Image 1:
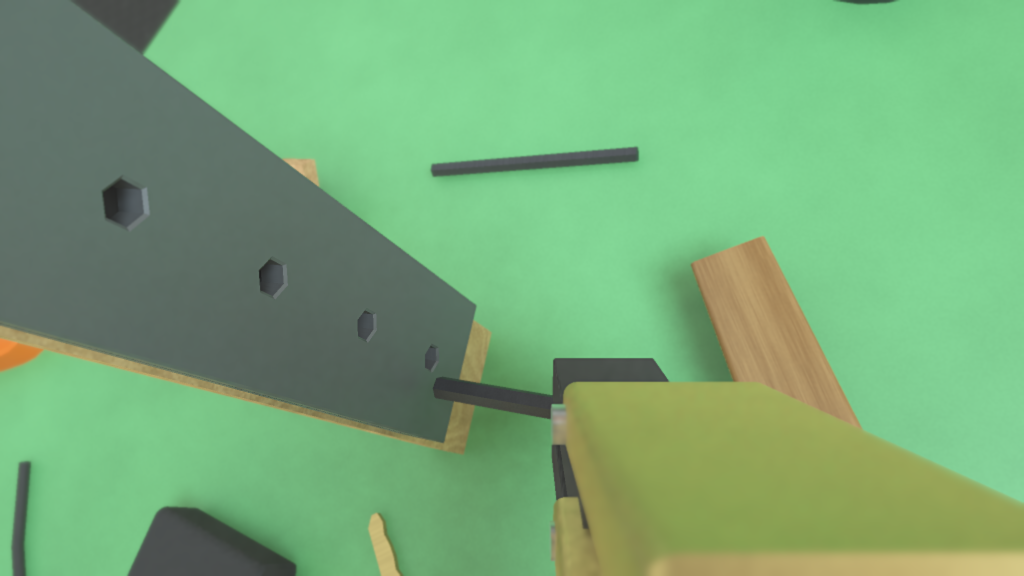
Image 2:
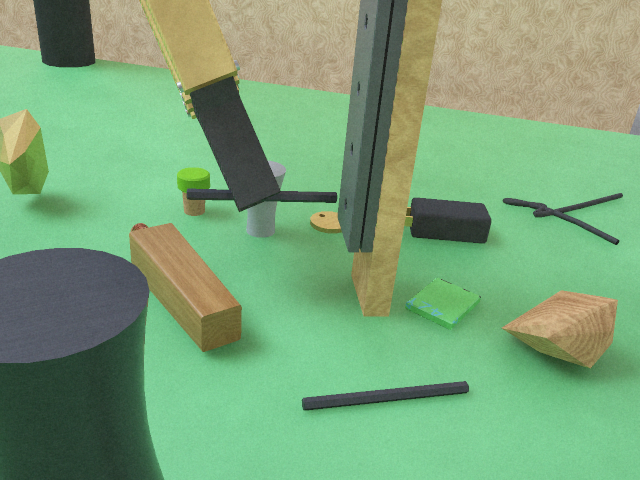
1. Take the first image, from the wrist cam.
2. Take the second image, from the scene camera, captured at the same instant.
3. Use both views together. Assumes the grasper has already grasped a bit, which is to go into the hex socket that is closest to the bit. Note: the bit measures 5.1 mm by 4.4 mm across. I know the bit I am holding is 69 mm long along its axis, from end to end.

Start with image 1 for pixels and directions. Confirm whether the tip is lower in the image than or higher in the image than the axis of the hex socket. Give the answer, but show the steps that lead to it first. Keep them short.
Tip at [437, 387], hex socket at [432, 358]
Gap along the axis ≈ 3.3 mm
Pushed straight in, it lands at [424, 384]
Its miss has a component of 27.4 px toward the bottom of the picture
Scale that way ≈ 4.57 px/mm
Offset = 27.4 / 4.57 = 6.0 mm
=> lower

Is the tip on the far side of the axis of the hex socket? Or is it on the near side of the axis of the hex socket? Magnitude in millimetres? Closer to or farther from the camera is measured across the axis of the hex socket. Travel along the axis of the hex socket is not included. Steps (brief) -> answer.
Image 1: tip at [437, 387], hex socket at [432, 358]
Image 2: tip at [336, 197], hex socket at [345, 203]
Let g be the gap along the axis, d the offset away from image 1's camera, and s the offset downward in image 1
s ≈ 6.0 mm
In image 1 it looks 2.3 mm out along the axis: 0.87 g + 0.49 d - 0.01 s = 2.3
In image 2 it looks -2.9 mm across the axis (down is positive): 0.95 d - 0.31 s = -2.9
Solving: g = 3.3 mm, d = -1.1 mm
=> near side, 1.1 mm

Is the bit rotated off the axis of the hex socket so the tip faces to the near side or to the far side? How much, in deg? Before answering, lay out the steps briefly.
If it were straight, the bit would be seen about 61° from end-on
It's seen about 61° from end-on
Its rear end leans 61 - 61 = 0°
=> 0 degrees
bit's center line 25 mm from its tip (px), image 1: [544, 405]
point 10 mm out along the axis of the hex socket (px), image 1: [471, 364]
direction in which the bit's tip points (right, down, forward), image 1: [-0.91, -0.10, 0.40]
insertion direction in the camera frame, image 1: [-0.91, -0.10, 0.40]
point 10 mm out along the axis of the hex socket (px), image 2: [324, 203]
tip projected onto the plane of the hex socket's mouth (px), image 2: [343, 197]
